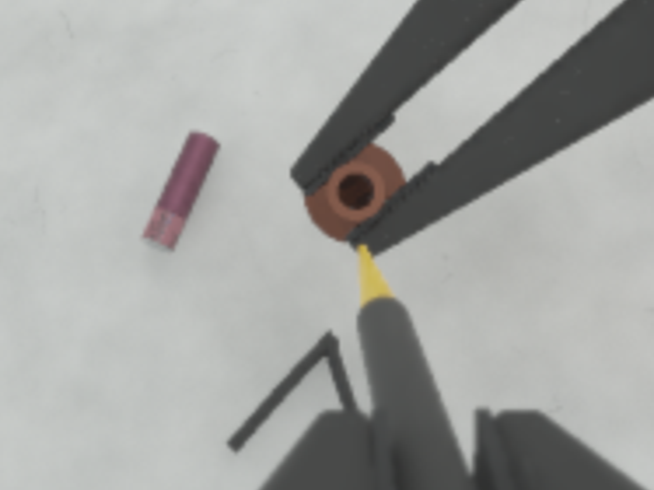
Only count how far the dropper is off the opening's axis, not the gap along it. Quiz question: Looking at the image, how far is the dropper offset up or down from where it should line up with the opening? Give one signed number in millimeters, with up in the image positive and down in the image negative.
-11.4 mm
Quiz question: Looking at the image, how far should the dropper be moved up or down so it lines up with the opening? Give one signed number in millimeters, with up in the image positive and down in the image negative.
+11.4 mm
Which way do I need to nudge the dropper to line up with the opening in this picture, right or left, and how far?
Left, 1.2 mm
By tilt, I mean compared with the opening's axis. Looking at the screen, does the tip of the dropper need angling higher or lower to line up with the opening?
Lower
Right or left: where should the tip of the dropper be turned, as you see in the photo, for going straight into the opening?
right
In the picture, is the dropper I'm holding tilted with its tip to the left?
Yes
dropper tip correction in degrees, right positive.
3
